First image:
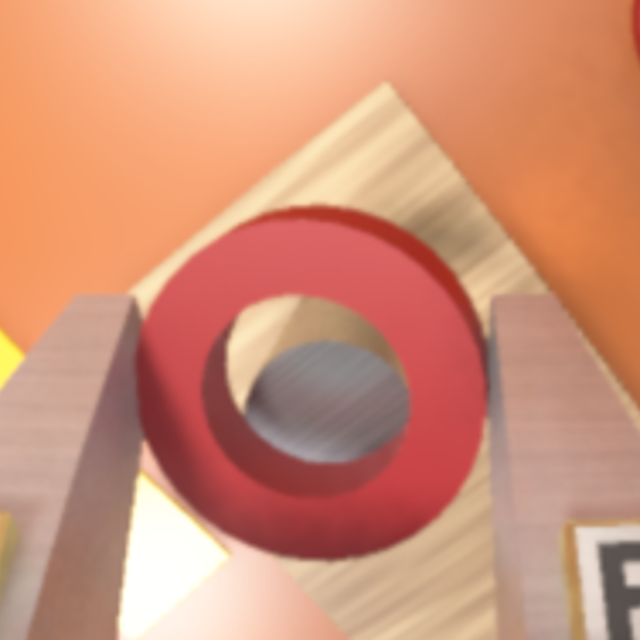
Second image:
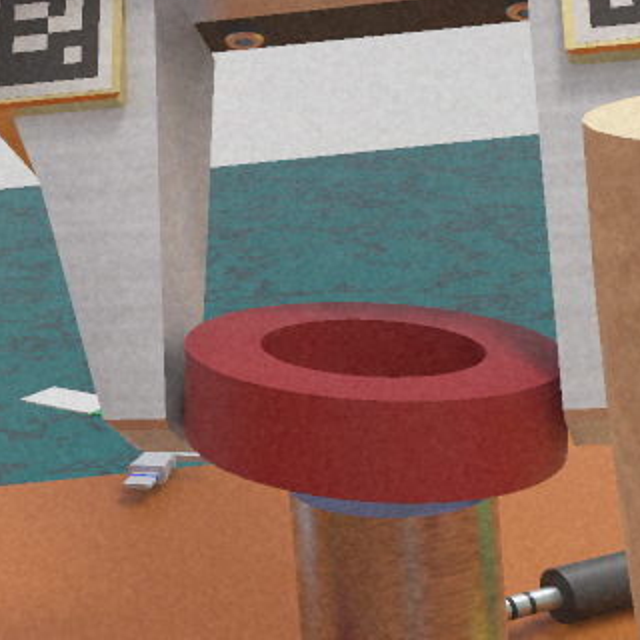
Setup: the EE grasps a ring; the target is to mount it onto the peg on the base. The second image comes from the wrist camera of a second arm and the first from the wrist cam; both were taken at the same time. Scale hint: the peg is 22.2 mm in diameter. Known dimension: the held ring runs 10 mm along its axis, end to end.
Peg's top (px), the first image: [329, 426]
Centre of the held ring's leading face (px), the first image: [322, 370]
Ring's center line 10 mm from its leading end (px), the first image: [303, 400]
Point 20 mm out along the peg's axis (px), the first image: [308, 492]
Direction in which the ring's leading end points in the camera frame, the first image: [0.12, -0.25, 0.96]
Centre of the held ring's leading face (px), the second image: [371, 440]
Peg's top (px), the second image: [391, 482]
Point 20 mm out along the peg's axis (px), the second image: [377, 305]
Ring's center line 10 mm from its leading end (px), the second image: [371, 348]
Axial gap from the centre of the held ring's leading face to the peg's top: 8 mm
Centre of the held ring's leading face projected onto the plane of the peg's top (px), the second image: [376, 513]
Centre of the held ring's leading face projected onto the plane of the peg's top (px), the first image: [330, 351]
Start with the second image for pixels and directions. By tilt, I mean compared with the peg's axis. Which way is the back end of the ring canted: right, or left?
It's canted right.
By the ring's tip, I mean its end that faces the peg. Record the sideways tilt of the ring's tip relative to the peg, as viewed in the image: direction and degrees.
Left, 4°
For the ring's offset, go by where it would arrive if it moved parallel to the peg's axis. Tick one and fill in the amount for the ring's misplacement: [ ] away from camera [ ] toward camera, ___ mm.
Toward camera, 10 mm
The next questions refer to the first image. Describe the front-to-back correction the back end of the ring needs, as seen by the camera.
Leaning toward the camera
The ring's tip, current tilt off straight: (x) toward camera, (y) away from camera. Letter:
x
